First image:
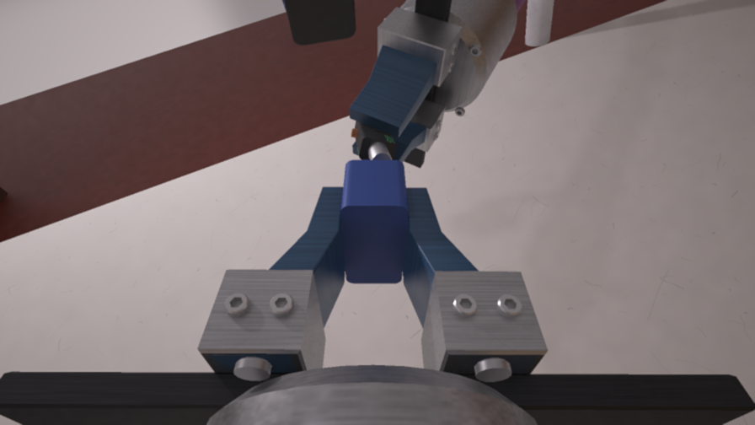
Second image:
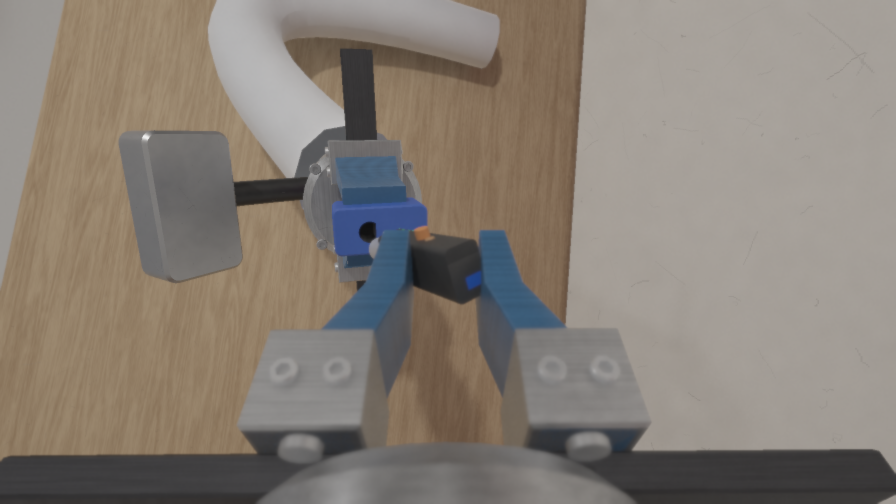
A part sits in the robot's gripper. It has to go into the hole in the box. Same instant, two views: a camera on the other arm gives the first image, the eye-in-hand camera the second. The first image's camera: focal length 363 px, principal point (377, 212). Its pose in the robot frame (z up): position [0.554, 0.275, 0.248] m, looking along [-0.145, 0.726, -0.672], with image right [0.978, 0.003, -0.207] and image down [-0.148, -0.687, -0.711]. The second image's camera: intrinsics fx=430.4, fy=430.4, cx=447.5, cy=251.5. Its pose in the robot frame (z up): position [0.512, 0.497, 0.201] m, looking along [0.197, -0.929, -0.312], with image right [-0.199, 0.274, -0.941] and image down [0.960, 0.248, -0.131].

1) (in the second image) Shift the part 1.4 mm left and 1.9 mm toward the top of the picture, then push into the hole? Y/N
No. Swing the part's tail end 17° left and 6° toward the bottom of the picture, pivoting on its tip. Roll it 13° clockwise, as seen from its tail end. Then make that move, and guide it straight in.
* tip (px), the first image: (381, 162)
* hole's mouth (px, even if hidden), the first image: (375, 191)
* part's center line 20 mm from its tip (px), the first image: (375, 144)
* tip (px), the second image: (379, 248)
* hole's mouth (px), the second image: (369, 232)
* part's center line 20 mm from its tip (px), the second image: (409, 256)
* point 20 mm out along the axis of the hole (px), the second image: (375, 246)
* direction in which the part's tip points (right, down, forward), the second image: [-0.53, -0.11, 0.84]
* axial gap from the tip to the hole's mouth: 15.7 mm
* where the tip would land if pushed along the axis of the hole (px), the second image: (374, 237)
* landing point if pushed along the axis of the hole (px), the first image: (382, 195)
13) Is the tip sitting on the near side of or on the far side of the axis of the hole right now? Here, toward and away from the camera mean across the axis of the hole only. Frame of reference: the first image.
far side
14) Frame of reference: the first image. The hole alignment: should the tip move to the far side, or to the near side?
near side
